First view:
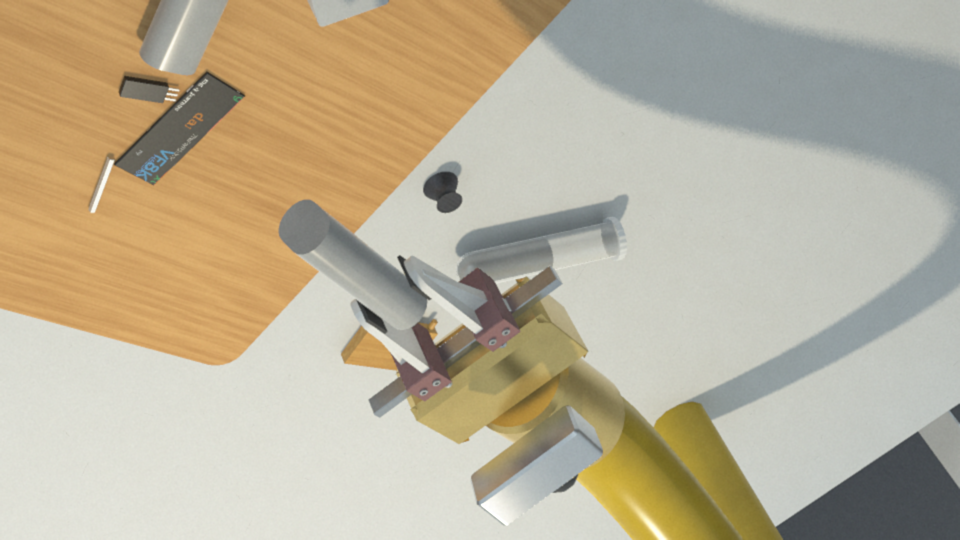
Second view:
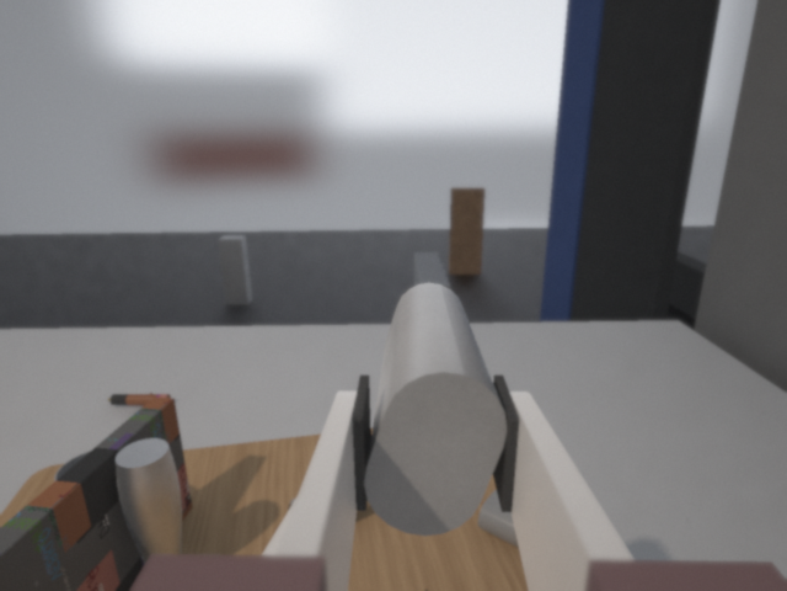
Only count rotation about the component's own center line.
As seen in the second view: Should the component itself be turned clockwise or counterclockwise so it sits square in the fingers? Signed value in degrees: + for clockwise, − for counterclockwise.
-17.8
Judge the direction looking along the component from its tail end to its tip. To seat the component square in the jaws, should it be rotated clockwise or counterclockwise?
Counterclockwise
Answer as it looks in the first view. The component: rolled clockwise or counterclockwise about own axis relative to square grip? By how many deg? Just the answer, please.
17.8 degrees counterclockwise
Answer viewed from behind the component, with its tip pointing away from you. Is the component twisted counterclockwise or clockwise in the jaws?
Clockwise
